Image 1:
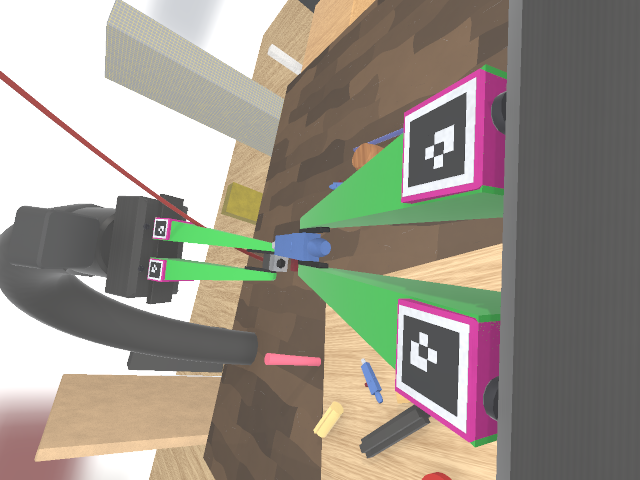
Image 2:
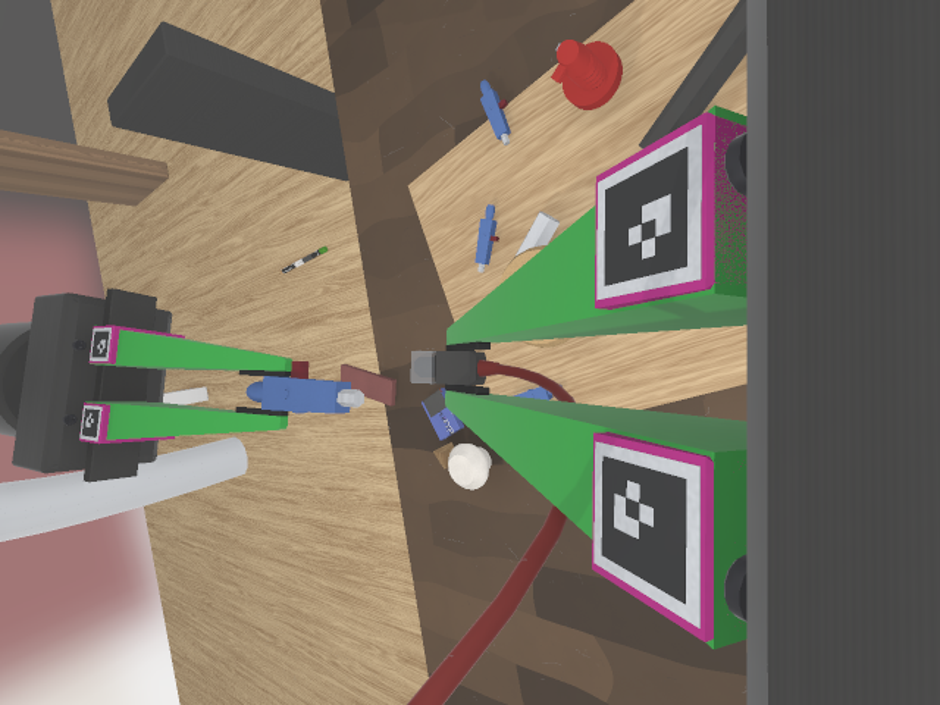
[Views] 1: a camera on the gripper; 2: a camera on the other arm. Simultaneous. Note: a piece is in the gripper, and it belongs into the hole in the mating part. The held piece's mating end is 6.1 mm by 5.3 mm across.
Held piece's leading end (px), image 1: [276, 245]
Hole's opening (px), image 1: [281, 263]
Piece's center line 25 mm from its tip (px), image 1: [293, 246]
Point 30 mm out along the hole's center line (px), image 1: [300, 267]
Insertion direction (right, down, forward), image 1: [-0.48, -0.01, 0.88]
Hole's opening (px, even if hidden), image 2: [419, 367]
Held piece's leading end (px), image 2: [359, 398]
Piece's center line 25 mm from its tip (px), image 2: [308, 395]
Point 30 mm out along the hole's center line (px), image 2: [355, 365]
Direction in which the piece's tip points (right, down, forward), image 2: [0.86, 0.00, -0.51]
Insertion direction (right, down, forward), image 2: [0.86, 0.00, -0.51]
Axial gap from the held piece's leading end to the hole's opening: 0.0168 m
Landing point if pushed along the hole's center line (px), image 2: [397, 401]
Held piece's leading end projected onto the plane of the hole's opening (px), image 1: [266, 244]
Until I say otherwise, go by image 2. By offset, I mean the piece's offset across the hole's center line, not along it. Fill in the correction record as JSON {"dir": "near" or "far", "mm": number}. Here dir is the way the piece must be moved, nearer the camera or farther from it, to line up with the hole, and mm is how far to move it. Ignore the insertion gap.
{"dir": "far", "mm": 10.7}
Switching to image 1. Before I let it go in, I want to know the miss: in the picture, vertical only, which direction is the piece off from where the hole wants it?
Up
